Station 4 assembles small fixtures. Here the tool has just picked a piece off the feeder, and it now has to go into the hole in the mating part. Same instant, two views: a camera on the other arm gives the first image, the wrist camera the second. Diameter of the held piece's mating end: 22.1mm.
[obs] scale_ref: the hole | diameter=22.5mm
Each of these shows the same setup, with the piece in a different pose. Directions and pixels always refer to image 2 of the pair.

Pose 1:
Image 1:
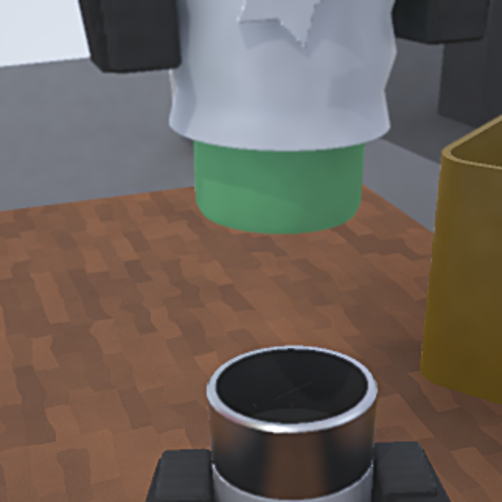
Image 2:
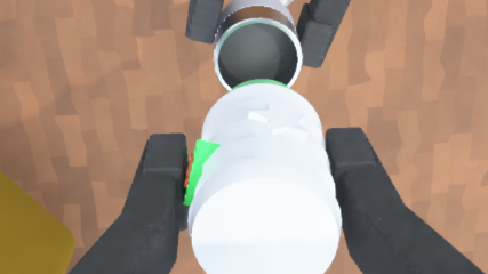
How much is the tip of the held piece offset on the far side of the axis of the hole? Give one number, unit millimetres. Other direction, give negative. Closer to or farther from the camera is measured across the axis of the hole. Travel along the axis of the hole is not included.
5.4
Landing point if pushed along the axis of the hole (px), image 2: (257, 79)
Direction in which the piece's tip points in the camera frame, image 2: [0.05, -0.46, 0.89]

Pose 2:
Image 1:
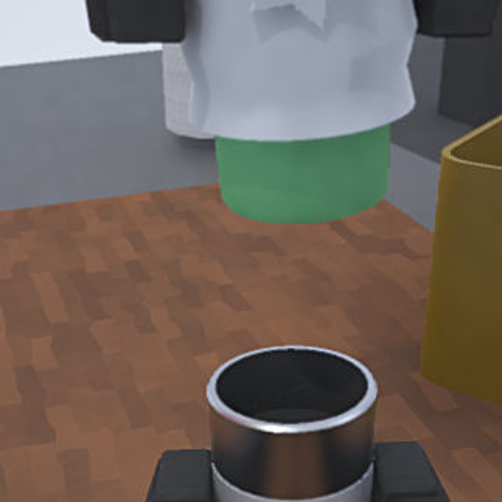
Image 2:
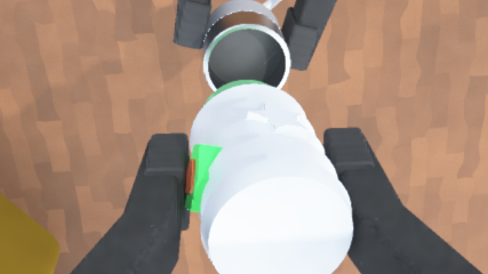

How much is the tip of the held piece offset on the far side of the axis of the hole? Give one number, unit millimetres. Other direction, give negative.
2.5
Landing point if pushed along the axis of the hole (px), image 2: (236, 76)
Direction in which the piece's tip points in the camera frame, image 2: [-0.10, -0.45, 0.89]

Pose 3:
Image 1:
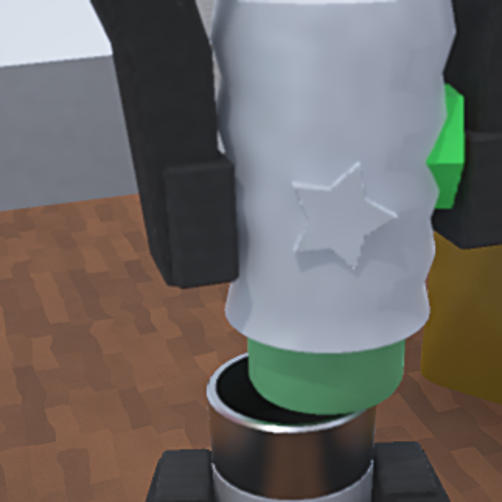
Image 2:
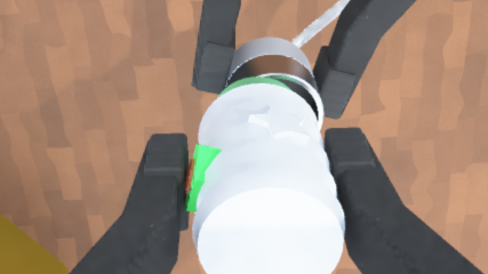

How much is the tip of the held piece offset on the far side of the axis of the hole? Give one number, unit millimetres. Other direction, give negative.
-2.4
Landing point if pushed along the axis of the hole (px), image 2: (256, 112)
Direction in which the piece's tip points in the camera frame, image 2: [0.00, -0.50, 0.87]
